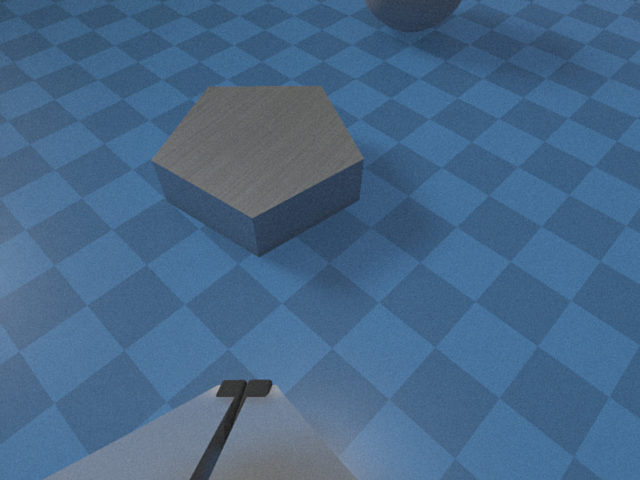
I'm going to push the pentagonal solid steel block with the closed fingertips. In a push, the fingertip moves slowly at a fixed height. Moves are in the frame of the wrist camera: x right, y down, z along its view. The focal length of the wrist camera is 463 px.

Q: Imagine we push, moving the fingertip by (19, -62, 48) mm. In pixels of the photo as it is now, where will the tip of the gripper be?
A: (313, 198)

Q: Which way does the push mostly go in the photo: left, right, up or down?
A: up

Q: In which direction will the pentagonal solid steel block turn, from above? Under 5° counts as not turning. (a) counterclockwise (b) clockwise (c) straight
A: a

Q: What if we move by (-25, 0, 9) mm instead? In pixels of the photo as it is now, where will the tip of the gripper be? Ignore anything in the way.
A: (173, 381)
